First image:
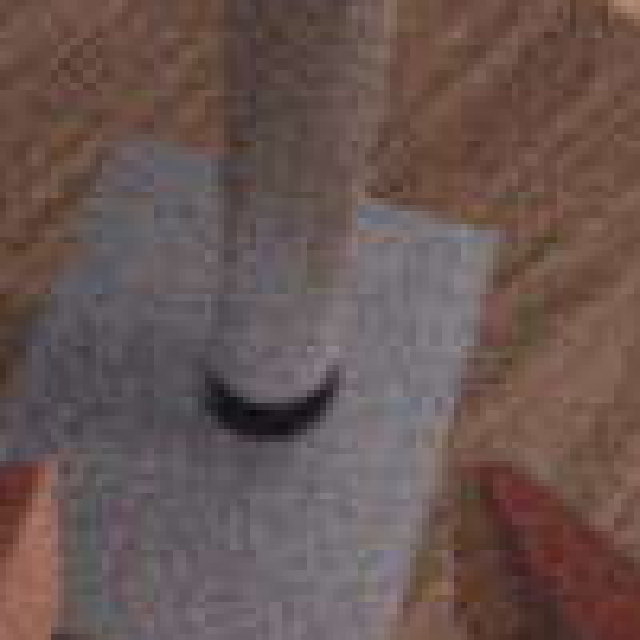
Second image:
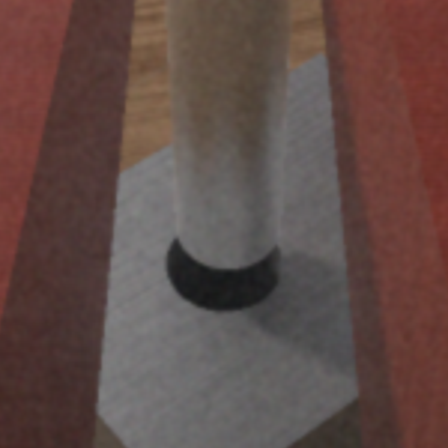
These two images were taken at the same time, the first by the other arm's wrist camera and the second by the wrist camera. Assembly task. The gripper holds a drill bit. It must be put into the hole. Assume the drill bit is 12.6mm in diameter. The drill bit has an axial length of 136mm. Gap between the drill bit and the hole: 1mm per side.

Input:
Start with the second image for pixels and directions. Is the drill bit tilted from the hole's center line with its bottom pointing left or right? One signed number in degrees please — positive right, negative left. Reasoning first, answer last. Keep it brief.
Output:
Bottom at [228, 231]
30 mm back along its center line: [228, 90]
If it were straight, that would be at [230, 90]
The difference has a component of 1.5 px left
At about 9.38 px/mm, that's 1.5 / 9.38 = 0.2 mm
Its top leans asin(0.2 / 30) = 0° that way
=> 0
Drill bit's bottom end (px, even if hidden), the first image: [270, 352]
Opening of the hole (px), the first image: [267, 377]
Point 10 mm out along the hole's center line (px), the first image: [272, 329]
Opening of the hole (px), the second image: [224, 263]
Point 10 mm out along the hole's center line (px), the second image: [224, 224]
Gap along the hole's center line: 7.0 mm
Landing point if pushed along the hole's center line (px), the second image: [228, 258]
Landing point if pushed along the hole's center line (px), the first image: [267, 385]
